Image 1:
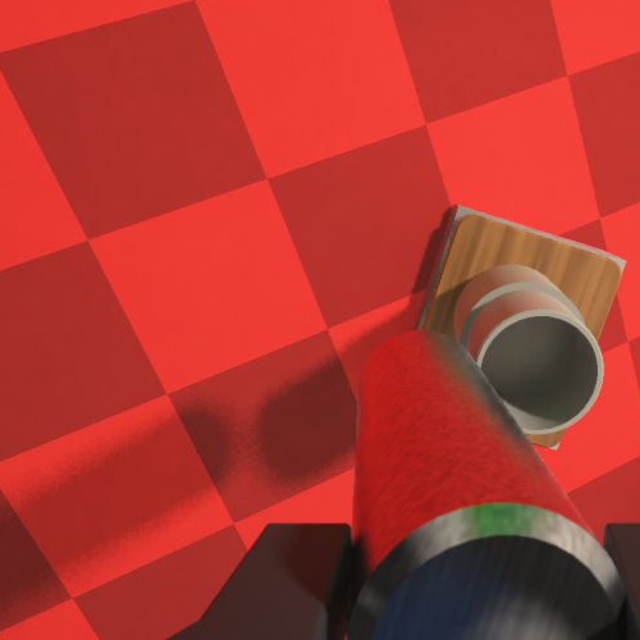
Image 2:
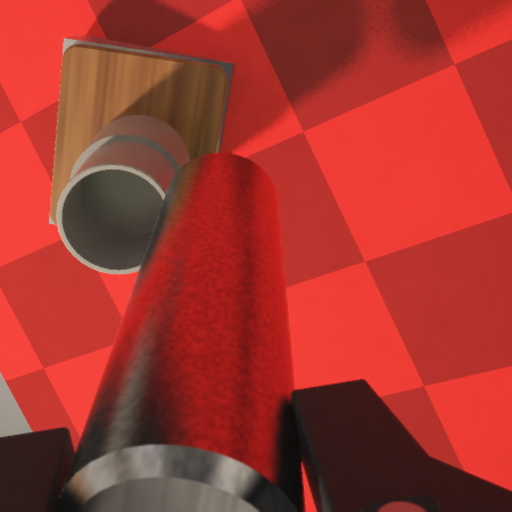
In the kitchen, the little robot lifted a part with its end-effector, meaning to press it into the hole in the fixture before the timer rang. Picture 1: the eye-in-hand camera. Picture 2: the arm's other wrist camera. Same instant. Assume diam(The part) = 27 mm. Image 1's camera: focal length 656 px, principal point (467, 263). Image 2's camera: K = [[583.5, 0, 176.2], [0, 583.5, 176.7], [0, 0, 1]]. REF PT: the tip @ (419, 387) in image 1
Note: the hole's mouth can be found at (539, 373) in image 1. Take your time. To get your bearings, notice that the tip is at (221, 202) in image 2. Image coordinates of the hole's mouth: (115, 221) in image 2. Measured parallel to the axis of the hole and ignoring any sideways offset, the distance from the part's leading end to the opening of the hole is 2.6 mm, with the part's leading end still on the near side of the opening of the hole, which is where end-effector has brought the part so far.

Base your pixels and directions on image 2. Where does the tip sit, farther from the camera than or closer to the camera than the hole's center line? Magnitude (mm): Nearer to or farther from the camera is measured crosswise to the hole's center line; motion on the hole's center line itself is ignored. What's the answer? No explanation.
closer, 12 mm
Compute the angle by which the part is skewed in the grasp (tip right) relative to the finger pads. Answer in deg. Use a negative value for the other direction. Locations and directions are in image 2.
+9
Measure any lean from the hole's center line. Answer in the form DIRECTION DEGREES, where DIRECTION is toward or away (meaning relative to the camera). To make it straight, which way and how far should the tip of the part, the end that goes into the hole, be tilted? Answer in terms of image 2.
away 6
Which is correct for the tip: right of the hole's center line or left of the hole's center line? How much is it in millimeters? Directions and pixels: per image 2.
right, 25 mm
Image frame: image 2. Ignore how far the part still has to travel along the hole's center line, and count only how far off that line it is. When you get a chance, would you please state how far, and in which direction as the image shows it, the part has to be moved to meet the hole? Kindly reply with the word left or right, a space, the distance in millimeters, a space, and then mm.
left 25 mm
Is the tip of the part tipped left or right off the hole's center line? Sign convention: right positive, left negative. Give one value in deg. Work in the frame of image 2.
+3
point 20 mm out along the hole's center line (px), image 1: (557, 406)
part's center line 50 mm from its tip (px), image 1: (446, 480)
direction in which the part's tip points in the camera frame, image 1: [-0.15, -0.09, 0.98]
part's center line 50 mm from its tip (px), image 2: (205, 329)
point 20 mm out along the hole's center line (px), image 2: (100, 254)
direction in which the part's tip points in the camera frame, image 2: [0.12, -0.38, 0.92]
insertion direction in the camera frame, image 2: [0.06, -0.30, 0.95]
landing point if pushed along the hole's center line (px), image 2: (221, 198)
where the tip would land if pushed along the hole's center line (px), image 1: (419, 383)
